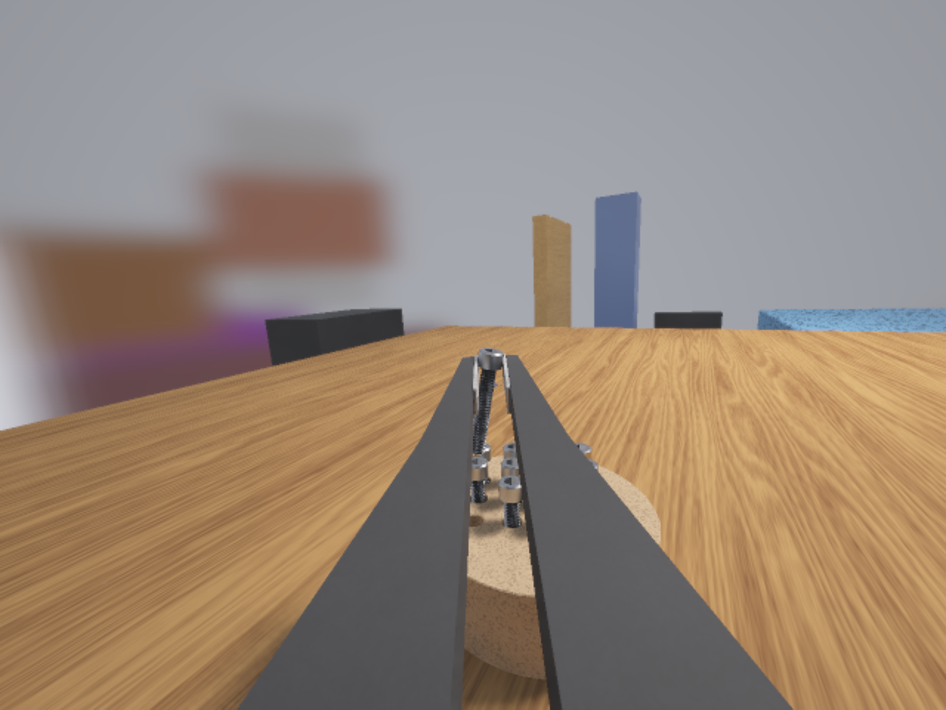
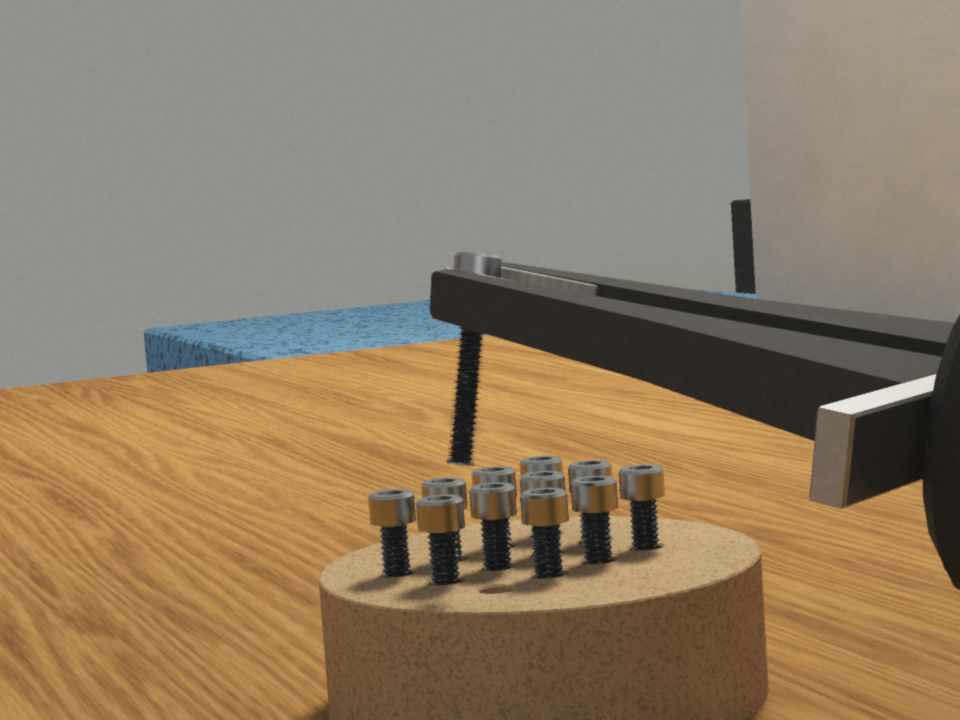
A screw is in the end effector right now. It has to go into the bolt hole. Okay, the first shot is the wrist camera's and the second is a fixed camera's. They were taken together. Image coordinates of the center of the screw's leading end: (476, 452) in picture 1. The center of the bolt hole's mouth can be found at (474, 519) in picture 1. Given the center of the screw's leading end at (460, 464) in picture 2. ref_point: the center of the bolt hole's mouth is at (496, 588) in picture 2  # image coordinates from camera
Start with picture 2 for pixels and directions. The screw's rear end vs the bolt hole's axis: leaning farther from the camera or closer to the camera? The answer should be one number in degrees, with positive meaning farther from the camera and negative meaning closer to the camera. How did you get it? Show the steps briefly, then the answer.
If it were straight, the screw would be seen about 81° from end-on
It's seen about 87° from end-on
Its rear end leans 87 - 81 = 6° farther from the camera, so its tip points closer to the camera
So: 6
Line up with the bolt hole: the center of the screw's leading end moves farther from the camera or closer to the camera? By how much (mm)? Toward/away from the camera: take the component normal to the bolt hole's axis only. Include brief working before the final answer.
Picture 2: tip at (460, 464), bolt hole at (496, 588)
Picture 1: tip at (476, 452), bolt hole at (474, 519)
Let g be the gap along the axis, d the offset away from picture 2's camera, and s the offset to the right in picture 2
s ≈ -5.3 mm
In picture 2 it looks 24.4 mm out along the axis: 0.98 g + 0.22 d = 24.4
In picture 1 it looks 2.6 mm across the axis (right is positive): 0.8 d + 0.6 s = 2.6
Solving: g = 23.3 mm, d = 7.2 mm
So: Closer, 7.2 mm
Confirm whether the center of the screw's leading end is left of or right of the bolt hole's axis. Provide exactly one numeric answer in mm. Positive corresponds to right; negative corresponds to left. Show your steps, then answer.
Tip at (460, 464), bolt hole at (496, 588)
Gap along the axis ≈ 23.4 mm
Pushed straight in, it lands at (468, 582)
Its miss has a component of 27.2 px left
Scale that way ≈ 5.18 px/mm
Offset = 27.2 / 5.18 = 5.3 mm
So: -5.3
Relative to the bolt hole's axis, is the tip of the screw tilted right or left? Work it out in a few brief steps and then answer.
Tip at (460, 464)
30 mm back along its center line: (473, 310)
If it were straight, that would be at (449, 310)
The difference has a component of 24.3 px right
At about 5.18 px/mm, that's 24.3 / 5.18 = 4.7 mm
Its rear end leans asin(4.7 / 30) = 9° that way, so its tip points left
So: Left
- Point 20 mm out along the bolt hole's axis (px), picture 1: (471, 471)
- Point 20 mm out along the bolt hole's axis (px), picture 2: (489, 486)
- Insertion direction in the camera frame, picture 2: [0.07, 0.99, 0.11]
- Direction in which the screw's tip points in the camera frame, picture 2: [-0.09, 1.00, 0.00]
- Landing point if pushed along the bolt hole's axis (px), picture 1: (479, 506)
